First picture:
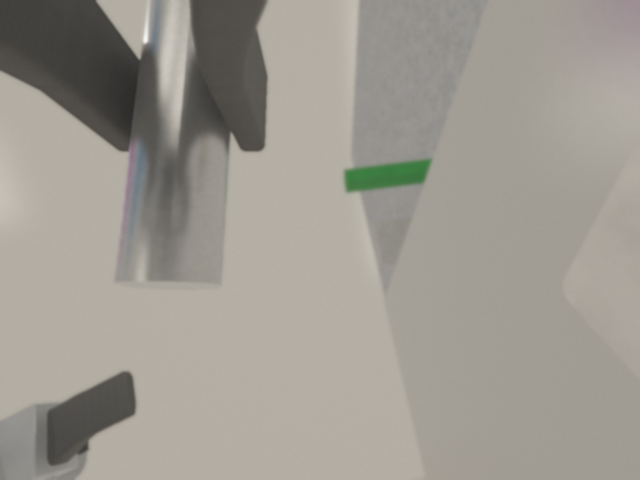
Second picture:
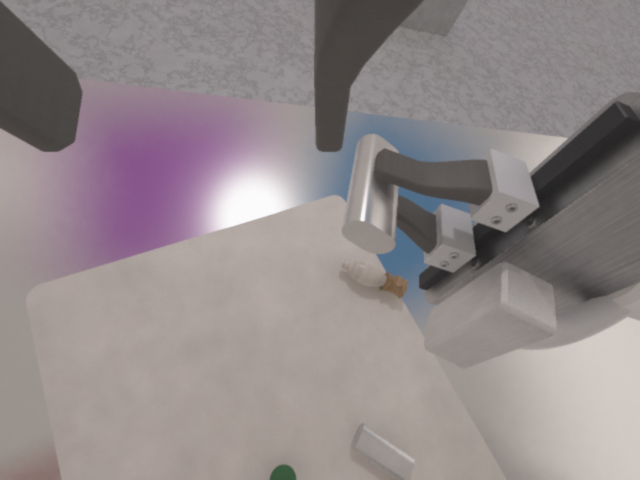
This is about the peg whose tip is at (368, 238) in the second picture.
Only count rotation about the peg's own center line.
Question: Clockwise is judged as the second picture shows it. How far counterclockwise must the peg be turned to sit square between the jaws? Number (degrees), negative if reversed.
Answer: +19

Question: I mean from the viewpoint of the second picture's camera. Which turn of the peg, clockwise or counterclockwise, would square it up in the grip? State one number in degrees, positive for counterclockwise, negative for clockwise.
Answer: +19

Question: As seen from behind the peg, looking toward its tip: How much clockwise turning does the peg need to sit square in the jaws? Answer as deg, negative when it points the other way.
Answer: +19
